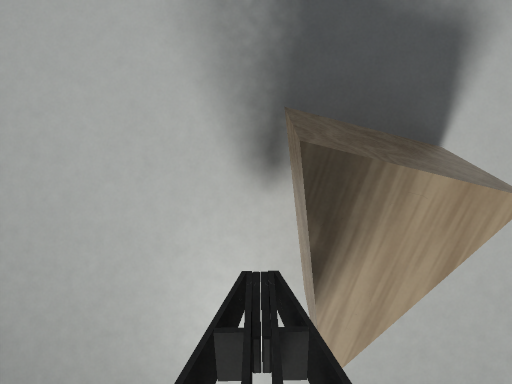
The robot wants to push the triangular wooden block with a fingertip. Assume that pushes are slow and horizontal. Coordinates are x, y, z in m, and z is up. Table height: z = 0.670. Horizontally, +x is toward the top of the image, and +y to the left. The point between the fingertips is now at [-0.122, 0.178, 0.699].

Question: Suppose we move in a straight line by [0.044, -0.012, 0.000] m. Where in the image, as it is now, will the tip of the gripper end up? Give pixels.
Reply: [312, 137]

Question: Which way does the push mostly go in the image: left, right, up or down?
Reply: up

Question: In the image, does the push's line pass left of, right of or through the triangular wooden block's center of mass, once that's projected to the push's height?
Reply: Left of it

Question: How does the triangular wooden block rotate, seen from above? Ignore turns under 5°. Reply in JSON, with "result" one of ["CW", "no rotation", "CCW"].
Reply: {"result": "CW"}

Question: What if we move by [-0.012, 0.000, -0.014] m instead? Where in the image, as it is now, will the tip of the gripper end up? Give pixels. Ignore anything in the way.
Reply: [259, 290]
